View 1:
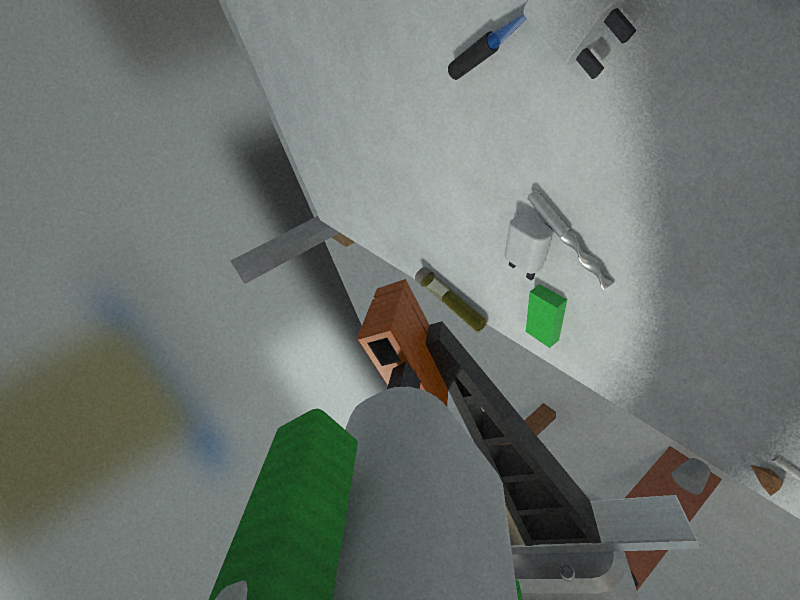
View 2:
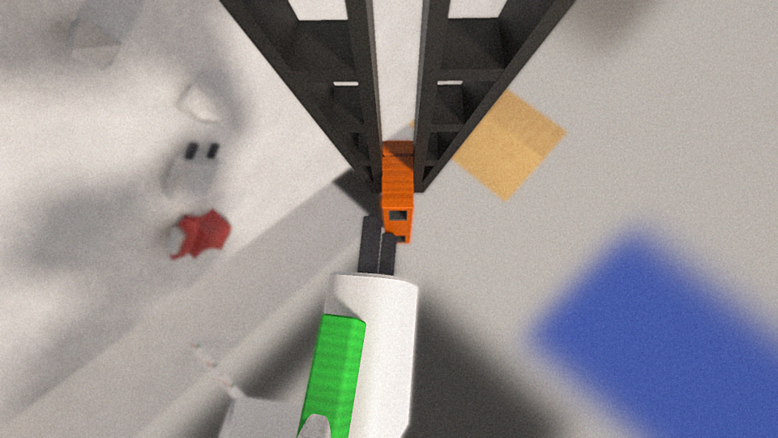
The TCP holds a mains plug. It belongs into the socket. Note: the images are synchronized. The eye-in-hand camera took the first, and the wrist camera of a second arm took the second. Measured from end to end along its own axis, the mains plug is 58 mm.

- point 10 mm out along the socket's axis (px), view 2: (397, 257)
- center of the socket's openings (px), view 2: (397, 228)
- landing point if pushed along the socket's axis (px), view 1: (432, 399)
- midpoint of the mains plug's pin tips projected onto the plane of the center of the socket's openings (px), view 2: (382, 220)
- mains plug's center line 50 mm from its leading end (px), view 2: (365, 401)
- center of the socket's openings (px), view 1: (404, 383)
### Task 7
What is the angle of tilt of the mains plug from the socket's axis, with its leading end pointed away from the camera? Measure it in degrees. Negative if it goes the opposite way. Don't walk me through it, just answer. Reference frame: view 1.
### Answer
10
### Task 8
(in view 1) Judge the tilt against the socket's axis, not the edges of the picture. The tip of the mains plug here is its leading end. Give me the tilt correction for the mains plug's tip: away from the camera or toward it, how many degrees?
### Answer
Toward the camera, 10°
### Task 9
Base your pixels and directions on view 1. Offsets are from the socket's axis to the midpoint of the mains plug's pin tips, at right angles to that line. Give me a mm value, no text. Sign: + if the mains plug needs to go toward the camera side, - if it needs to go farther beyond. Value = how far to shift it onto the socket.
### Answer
3.6
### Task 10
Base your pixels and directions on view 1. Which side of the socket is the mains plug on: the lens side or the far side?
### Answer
the far side
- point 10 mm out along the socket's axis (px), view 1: (397, 416)
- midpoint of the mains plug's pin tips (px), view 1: (431, 405)
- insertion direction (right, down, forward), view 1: [0.16, -0.55, 0.82]
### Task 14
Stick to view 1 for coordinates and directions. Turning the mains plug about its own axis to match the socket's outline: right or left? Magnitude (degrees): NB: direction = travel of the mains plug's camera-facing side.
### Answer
right, 11°
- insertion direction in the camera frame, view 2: [0.01, -0.93, 0.37]
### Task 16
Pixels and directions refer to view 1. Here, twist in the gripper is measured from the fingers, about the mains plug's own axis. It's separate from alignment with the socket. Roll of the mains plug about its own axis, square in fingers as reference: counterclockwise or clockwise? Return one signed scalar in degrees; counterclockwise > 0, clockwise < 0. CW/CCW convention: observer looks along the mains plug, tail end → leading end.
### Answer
0
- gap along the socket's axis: 2.0 mm
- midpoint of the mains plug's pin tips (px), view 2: (382, 226)
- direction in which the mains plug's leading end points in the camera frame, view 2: [0.09, -0.97, 0.23]
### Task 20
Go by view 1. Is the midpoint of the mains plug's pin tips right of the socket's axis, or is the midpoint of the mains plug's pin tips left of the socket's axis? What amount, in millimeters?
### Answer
right, 7.7 mm
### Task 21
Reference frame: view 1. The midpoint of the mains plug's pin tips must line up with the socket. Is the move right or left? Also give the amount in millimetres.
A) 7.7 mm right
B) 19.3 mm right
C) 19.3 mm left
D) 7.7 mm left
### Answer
D
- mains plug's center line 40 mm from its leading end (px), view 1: (415, 581)
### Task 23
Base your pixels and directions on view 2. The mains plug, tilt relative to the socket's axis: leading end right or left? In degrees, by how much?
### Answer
right, 5°
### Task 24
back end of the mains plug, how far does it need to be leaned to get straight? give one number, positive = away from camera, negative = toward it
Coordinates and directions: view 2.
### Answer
-8°
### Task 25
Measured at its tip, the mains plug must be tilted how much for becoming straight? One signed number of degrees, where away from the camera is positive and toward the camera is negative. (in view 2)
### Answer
+8°
